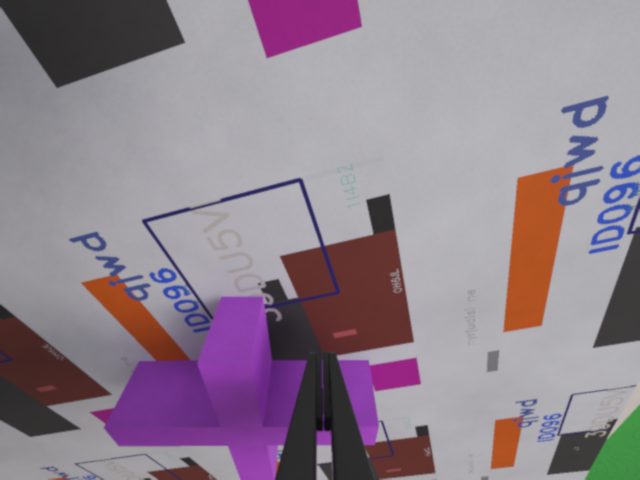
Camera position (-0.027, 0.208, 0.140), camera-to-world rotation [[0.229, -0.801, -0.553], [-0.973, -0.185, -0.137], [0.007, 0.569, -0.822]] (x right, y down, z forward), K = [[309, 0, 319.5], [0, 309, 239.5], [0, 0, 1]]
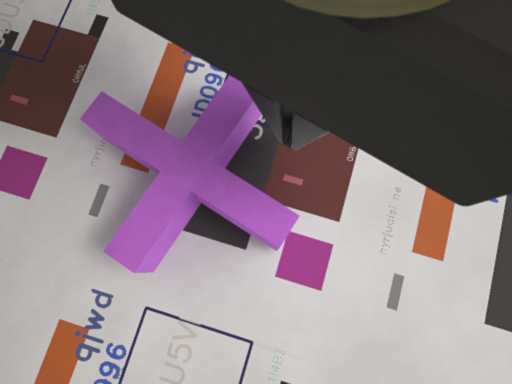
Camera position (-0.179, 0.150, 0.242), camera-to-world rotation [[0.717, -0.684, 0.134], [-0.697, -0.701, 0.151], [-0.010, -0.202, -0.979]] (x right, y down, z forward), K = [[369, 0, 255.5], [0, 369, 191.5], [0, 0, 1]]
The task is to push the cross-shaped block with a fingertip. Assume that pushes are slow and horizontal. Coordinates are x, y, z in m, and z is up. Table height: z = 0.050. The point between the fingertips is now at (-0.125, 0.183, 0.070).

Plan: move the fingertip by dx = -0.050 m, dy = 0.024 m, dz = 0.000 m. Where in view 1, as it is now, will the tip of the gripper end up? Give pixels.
(244, 416)

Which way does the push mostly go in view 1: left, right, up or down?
left

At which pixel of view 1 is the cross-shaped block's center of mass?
(251, 400)

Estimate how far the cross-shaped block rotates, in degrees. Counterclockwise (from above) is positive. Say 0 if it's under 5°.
0

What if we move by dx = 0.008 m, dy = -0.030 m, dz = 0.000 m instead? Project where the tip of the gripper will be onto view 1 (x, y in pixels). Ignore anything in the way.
(406, 355)

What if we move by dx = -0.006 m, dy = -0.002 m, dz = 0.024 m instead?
(324, 437)
